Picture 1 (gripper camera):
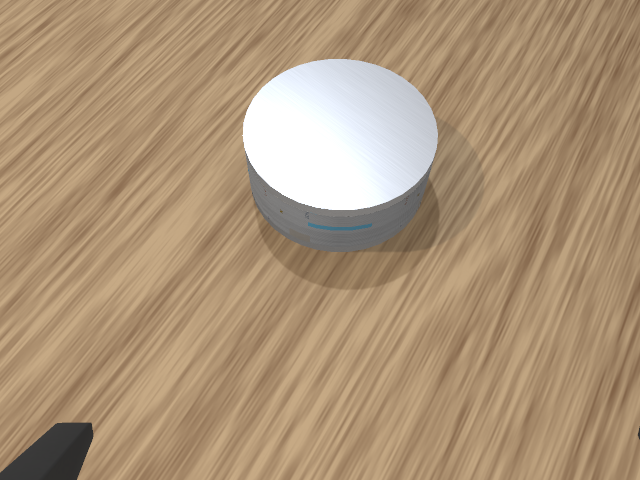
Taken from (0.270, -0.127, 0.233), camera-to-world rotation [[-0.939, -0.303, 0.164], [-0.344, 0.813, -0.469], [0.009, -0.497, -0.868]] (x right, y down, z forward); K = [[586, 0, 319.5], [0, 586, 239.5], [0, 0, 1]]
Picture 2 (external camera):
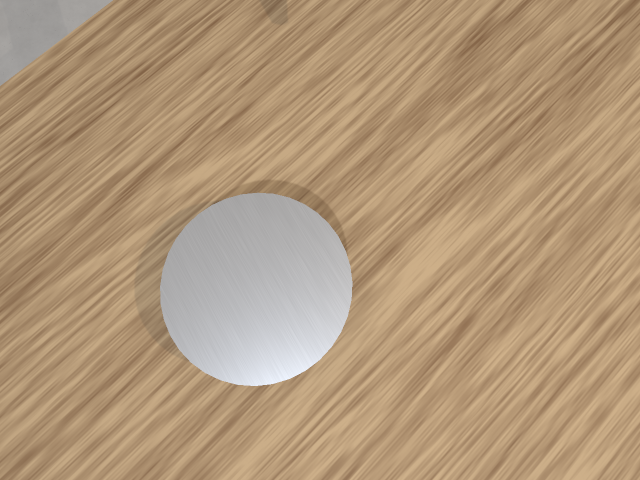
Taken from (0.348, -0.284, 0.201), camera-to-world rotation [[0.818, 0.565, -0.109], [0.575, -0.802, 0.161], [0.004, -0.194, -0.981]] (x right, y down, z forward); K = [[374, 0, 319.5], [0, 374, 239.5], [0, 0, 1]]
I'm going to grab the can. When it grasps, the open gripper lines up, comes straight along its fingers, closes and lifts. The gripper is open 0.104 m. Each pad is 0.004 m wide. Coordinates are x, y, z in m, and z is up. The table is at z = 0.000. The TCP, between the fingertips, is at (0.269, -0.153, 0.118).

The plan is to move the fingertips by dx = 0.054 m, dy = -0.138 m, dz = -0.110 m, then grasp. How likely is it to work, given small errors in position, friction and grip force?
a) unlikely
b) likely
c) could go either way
b

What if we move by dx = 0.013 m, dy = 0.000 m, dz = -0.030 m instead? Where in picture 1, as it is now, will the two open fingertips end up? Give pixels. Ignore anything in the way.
(86, 437) and (524, 436)

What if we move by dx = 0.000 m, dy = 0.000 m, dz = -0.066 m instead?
(167, 479) and (529, 478)

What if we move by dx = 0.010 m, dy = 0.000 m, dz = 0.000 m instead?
(47, 411) and (586, 410)

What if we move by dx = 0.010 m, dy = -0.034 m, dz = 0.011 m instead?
(119, 238) and (630, 239)
